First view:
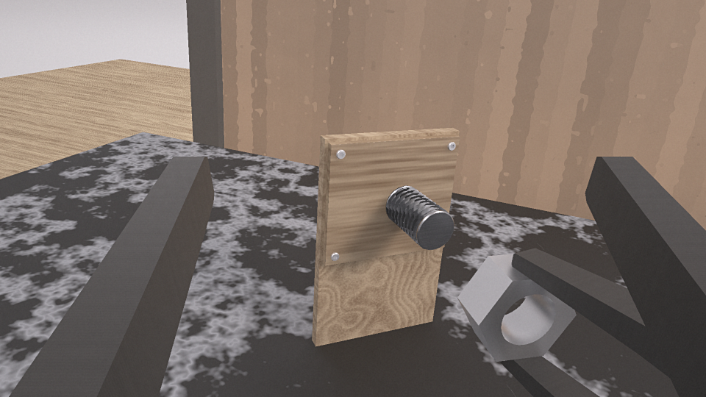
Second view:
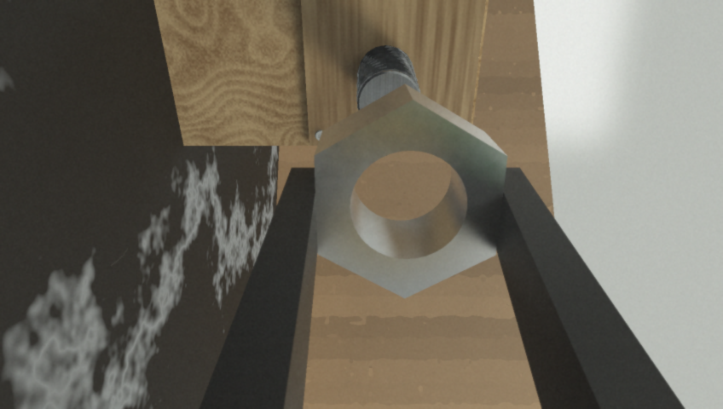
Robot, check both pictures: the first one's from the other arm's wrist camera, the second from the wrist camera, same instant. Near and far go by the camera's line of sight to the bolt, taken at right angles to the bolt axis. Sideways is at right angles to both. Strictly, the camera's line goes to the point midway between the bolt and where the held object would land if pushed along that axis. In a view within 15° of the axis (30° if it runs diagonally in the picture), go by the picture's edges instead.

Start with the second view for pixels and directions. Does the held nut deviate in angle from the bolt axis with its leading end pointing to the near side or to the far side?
far side
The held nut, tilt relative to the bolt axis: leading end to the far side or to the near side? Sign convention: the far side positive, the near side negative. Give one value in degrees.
9
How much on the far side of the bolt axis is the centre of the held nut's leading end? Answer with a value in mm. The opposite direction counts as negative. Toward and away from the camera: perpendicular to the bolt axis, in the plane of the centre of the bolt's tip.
-3.6
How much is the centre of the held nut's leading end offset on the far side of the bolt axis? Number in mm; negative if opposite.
-3.6
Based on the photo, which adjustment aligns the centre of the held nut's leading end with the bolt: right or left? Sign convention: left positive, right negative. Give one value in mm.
0.6
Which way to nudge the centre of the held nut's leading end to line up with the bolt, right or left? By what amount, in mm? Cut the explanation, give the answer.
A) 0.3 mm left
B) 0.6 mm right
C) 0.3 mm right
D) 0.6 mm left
D
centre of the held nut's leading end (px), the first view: (503, 292)
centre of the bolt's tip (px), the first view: (436, 231)
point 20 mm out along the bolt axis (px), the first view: (457, 248)
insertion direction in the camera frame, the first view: [-0.40, -0.37, 0.84]
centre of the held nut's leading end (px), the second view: (401, 175)
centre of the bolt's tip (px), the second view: (389, 103)
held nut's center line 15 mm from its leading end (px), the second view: (406, 197)
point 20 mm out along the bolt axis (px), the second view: (392, 124)
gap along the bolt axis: 62.3 mm
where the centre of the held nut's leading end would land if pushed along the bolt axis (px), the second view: (389, 93)
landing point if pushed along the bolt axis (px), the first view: (430, 231)
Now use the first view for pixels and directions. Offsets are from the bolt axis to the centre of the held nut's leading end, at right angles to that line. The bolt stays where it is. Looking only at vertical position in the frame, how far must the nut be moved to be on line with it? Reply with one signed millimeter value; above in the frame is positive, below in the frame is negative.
+2.3 mm
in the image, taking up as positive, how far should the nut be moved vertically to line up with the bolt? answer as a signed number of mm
+2.3 mm
